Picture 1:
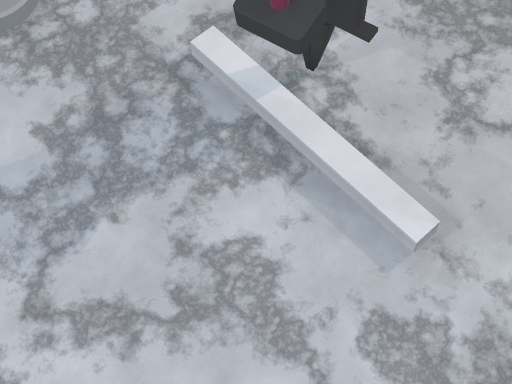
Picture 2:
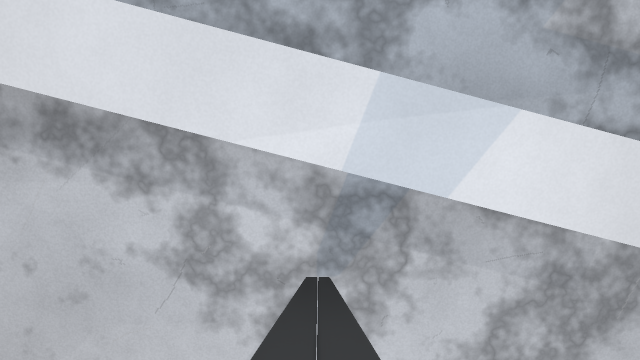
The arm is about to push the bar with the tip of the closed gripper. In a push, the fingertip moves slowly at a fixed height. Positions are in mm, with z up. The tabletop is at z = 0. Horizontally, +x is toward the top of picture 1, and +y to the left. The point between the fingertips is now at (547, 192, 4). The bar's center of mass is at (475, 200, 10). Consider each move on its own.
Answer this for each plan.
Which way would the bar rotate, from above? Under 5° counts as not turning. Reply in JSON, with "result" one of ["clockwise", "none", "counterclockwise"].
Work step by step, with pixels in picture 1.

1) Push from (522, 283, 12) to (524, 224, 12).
Center of mass: (306, 131)
Path: (210, 86) to (276, 83)
Looking along the push, its line passes 50 mm left of the center of mass.
Pushing on the left turns it clockwise.
Answer: {"result": "clockwise"}

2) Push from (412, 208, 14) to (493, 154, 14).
Center of mass: (306, 131)
Path: (298, 193) to (358, 109)
Looking along the push, its line passes 28 mm right of the center of mass.
Pushing on the right turns it counterclockwise.
Answer: {"result": "counterclockwise"}

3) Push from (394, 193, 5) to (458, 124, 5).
Center of mass: (306, 131)
Path: (316, 217) to (395, 150)
Looking along the push, its line passes 63 mm right of the center of mass.
Pushing on the right turns it counterclockwise.
Answer: {"result": "counterclockwise"}

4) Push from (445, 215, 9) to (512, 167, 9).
Center of mass: (306, 131)
Path: (288, 162) to (342, 95)
Looking along the push, its line passes 5 mm right of the center of mass.
Pushing on the right turns it counterclockwise.
Answer: {"result": "counterclockwise"}

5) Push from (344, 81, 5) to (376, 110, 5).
Center of mass: (306, 131)
Path: (463, 273) to (422, 236)
The line of the push goes through the center of mass.
That leaves almost no lever to turn it.
Answer: {"result": "none"}

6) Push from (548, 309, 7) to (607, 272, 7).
Center of mass: (306, 131)
Path: (182, 66) to (224, 15)
Looking along the push, its line passes 131 mm left of the center of mass.
Pushing on the left turns it clockwise.
Answer: {"result": "clockwise"}

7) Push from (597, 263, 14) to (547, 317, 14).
Center of mass: (306, 131)
Path: (233, 18) to (172, 61)
Looking along the push, its line passes 133 mm right of the center of mass.
Pushing on the right turns it counterclockwise.
Answer: {"result": "counterclockwise"}

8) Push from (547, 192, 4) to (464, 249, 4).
Center of mass: (306, 131)
Path: (311, 67) to (248, 146)
Looking along the push, its line passes 35 mm right of the center of mass.
Pushing on the right turns it counterclockwise.
Answer: {"result": "counterclockwise"}
